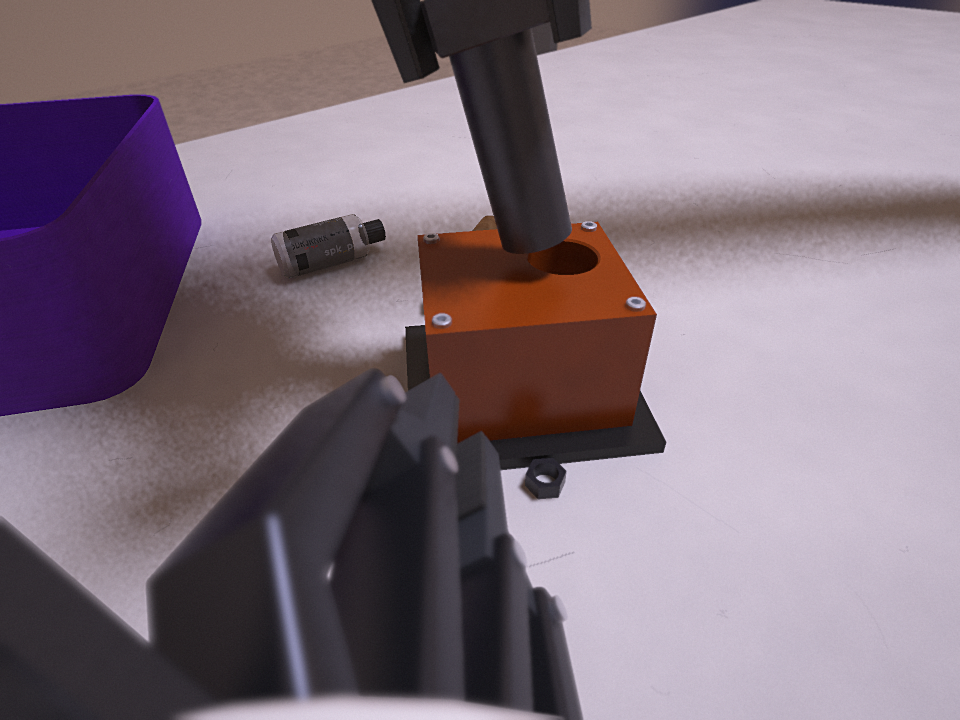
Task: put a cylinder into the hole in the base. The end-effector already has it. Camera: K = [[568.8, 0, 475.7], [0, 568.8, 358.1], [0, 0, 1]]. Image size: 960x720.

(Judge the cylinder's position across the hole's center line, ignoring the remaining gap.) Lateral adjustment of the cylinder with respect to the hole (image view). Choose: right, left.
Right
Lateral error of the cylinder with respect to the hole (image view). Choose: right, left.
Left
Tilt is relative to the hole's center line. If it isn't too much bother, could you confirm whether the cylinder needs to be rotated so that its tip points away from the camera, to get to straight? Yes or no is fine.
Yes
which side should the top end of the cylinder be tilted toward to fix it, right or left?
right
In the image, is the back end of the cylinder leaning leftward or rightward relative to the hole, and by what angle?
Leftward, 16°
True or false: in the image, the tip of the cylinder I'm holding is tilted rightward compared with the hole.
True
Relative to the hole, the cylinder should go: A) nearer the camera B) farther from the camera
B
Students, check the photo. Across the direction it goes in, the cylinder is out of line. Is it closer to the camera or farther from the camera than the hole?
Closer
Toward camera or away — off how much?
7.5 mm toward the camera.
